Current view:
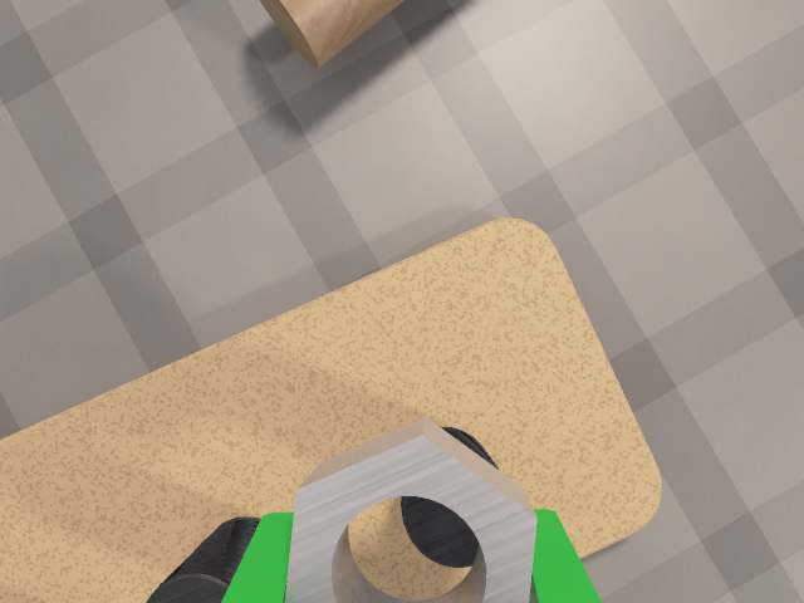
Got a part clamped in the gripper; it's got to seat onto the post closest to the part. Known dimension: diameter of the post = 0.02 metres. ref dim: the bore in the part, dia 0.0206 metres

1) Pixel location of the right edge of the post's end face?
[511, 511]
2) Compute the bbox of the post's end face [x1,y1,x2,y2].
[405, 457, 511, 565]
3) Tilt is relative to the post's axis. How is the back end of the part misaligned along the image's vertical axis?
Tilted down
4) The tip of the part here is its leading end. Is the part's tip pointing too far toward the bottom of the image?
No
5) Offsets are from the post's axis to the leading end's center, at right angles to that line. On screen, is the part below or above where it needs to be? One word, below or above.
below
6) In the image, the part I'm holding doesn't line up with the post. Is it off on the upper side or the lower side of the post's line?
lower
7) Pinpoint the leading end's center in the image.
[413, 534]
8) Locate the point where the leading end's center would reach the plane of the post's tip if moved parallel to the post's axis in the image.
[413, 518]
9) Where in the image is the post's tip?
[458, 511]
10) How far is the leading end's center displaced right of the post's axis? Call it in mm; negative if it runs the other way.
-8
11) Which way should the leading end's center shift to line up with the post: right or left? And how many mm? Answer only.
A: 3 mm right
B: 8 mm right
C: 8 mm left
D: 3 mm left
B
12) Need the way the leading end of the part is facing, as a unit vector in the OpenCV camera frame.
[0.06, 0.02, 1.00]
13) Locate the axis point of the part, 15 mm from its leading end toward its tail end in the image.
[409, 568]
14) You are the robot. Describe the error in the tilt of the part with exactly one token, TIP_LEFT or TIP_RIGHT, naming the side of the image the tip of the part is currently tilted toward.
TIP_RIGHT
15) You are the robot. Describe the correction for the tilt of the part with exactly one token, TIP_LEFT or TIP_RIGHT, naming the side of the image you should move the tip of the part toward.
TIP_LEFT
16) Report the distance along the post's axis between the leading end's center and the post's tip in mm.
Hard to tell when looking along the axis: probably 8 to 21 mm. A look from the side would help.
